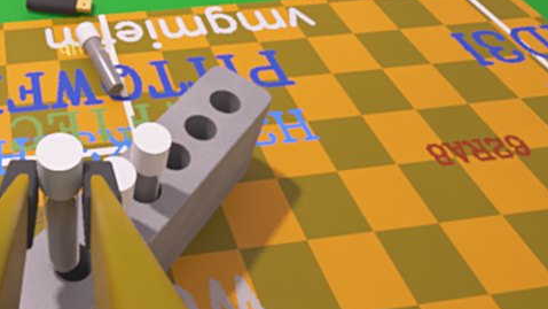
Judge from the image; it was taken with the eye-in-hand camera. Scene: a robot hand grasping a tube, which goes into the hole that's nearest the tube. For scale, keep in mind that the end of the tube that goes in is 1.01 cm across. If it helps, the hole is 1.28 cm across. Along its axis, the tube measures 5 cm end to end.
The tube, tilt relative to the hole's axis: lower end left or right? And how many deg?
Right, 1°
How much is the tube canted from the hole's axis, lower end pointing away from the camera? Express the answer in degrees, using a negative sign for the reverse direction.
-4
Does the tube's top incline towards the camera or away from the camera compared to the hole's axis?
Away
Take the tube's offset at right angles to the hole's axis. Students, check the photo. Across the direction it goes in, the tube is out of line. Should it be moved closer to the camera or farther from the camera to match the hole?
Farther
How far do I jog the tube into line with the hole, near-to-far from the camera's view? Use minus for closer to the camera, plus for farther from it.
+0.8 mm
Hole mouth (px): (73,261)
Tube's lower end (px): (63,258)
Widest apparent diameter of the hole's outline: 40 px
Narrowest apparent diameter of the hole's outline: 39 px
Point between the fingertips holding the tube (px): (60,182)
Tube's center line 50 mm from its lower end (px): (59,151)
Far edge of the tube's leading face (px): (63,244)
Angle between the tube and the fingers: 56°
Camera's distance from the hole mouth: 19.2 cm
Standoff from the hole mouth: 3.7 mm
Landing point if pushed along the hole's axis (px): (63,263)
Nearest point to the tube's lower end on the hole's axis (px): (73,255)
